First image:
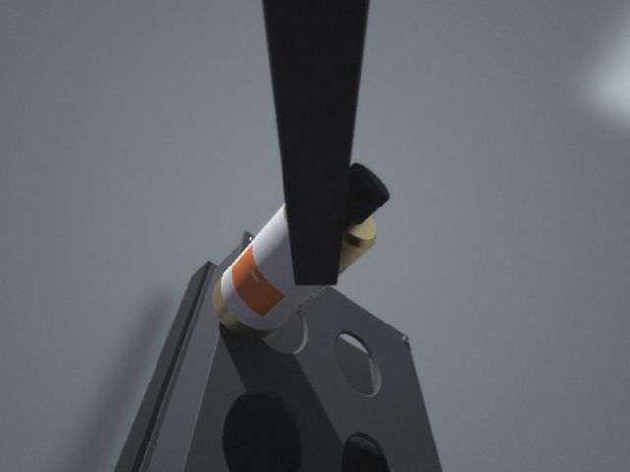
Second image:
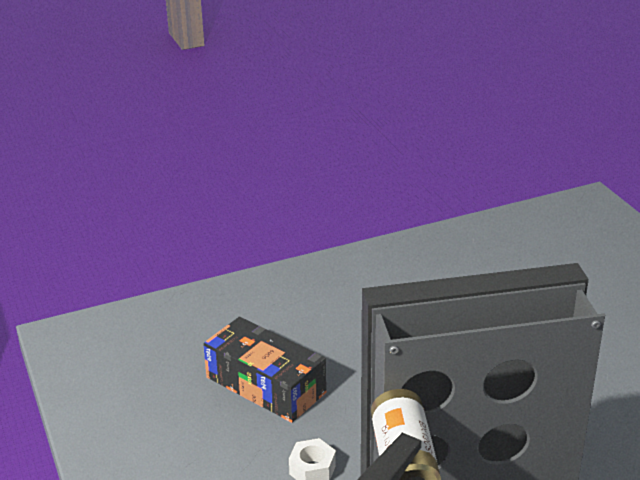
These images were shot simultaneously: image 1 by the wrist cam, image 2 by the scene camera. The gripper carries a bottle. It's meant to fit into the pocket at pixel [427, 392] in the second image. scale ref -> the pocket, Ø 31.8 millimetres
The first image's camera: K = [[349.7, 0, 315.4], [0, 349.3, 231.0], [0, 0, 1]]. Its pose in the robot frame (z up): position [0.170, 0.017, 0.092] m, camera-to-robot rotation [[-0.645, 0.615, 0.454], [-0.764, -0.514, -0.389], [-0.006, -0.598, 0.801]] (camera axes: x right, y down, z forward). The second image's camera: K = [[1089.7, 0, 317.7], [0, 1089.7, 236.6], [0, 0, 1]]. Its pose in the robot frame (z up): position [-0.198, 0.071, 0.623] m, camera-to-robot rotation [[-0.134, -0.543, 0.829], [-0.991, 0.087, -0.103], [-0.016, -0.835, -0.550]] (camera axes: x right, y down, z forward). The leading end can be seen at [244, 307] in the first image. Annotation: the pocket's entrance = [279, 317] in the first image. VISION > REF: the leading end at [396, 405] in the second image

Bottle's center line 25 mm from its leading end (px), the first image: [278, 273]
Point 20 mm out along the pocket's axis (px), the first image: [309, 294]
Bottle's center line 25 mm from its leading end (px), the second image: [402, 436]
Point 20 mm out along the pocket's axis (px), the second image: [436, 415]
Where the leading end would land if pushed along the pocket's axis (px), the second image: [395, 404]
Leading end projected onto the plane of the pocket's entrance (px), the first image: [242, 309]
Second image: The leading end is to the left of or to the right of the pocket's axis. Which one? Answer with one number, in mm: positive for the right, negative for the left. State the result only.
-19.7
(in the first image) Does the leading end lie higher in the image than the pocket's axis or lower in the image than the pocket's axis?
Higher
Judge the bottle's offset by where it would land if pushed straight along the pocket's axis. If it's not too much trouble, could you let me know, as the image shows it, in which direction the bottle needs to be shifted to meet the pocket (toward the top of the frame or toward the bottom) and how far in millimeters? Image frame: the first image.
Toward the bottom of the frame, 12.8 mm
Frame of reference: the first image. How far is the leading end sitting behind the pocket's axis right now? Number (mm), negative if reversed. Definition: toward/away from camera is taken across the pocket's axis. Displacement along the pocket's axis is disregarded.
-15.0
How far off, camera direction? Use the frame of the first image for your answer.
15.0 mm too close to the camera.
